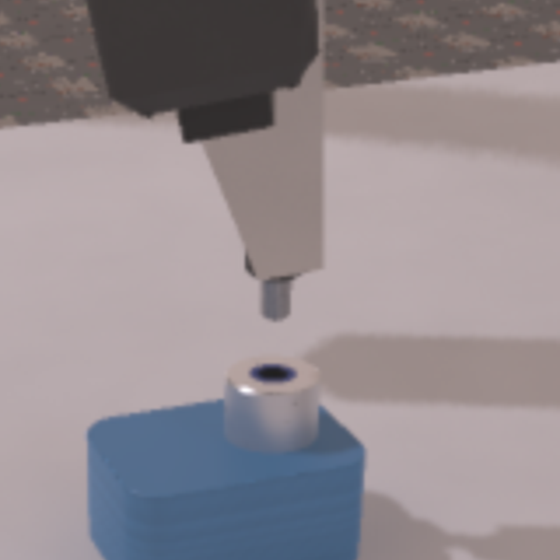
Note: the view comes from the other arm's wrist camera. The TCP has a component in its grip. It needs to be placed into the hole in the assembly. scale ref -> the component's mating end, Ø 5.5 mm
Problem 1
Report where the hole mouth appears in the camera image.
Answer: (272, 373)

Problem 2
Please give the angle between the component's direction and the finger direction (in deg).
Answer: 12

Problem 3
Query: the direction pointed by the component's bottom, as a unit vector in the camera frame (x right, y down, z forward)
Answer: [0.09, 0.72, 0.69]

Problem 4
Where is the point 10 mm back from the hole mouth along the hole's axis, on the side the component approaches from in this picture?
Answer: (274, 323)

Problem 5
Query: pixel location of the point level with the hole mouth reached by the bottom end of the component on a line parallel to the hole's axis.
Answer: (272, 373)

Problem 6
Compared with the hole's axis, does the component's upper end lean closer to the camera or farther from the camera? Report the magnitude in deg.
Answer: Unclear from this view: probably between 30 degrees closer and 0 degrees. A closer look or another angle would help.
